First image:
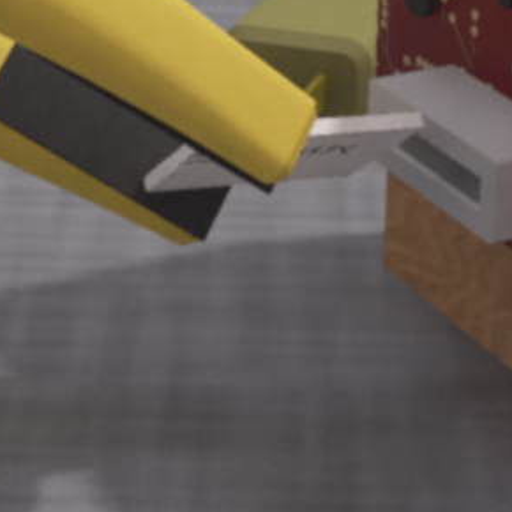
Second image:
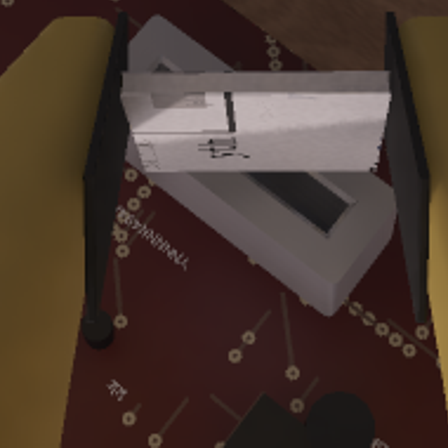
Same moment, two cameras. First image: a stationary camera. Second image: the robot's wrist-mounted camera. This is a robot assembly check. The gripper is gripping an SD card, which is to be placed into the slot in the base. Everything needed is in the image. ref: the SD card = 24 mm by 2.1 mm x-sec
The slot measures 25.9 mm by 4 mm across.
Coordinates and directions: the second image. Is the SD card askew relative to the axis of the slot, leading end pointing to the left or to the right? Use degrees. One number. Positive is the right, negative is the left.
1
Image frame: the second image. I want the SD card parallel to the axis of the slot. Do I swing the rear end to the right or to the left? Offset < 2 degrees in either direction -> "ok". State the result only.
ok
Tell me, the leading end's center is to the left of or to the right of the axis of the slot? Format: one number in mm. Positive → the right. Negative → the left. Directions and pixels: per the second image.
2.0
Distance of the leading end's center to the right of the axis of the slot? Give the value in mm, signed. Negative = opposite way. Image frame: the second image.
2.0
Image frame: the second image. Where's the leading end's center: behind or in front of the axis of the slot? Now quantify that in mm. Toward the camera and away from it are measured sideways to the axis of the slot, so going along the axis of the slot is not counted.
in front, 3.5 mm
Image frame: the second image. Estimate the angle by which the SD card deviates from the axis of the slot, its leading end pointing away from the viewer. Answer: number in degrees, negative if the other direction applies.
6
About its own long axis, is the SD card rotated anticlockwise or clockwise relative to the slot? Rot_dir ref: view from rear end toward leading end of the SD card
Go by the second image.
anticlockwise
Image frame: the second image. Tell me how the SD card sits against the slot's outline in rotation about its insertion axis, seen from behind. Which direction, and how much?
Counterclockwise, 38 degrees
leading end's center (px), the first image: (385, 144)
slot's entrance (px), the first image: (428, 158)
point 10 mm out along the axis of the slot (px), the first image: (365, 170)
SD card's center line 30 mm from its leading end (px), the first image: (188, 159)
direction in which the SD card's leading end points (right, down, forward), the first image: [0.92, -0.07, 0.38]
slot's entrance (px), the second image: (241, 144)
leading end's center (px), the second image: (260, 161)
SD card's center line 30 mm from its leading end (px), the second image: (255, 88)
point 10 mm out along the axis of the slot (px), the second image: (241, 112)
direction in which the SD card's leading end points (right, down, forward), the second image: [0.02, 0.41, 0.91]
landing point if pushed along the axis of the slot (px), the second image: (260, 175)
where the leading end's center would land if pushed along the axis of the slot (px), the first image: (414, 139)
